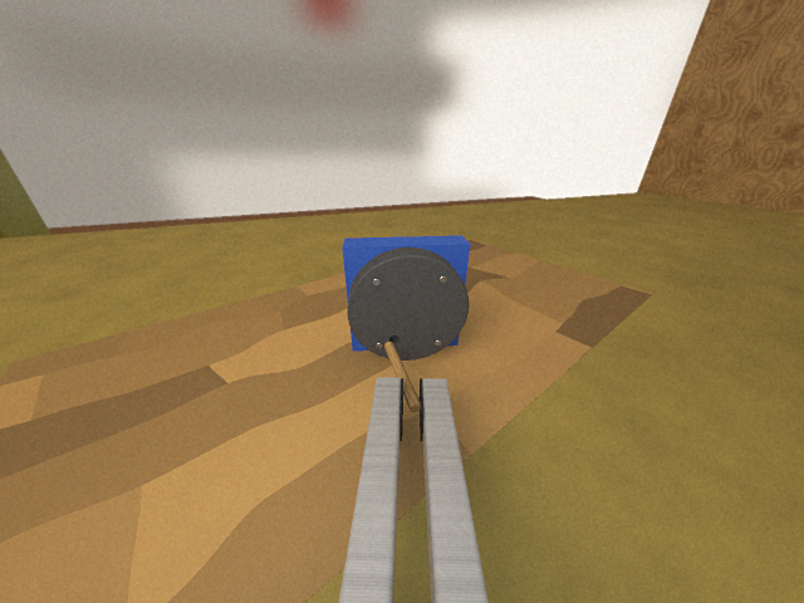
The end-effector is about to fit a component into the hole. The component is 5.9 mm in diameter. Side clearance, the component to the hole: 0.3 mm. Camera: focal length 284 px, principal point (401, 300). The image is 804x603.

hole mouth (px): (394, 339)
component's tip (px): (388, 345)
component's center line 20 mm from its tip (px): (398, 367)
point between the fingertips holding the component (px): (411, 391)
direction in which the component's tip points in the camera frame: [-0.30, -0.47, 0.83]
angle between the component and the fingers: 20°
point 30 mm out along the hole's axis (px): (398, 372)
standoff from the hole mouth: 0.0060 m
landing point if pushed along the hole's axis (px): (388, 339)
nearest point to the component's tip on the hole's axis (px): (395, 345)
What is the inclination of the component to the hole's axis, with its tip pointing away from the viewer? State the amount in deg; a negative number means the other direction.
-1
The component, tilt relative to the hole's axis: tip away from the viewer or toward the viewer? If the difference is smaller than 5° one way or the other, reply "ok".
ok
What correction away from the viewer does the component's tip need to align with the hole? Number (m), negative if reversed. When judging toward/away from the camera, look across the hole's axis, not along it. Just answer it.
0.0004
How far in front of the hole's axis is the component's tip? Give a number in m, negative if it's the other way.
0.0004
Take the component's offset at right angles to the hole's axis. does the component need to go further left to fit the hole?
no
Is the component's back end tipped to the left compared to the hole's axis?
no
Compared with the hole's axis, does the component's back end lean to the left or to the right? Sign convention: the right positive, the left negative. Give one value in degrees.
12
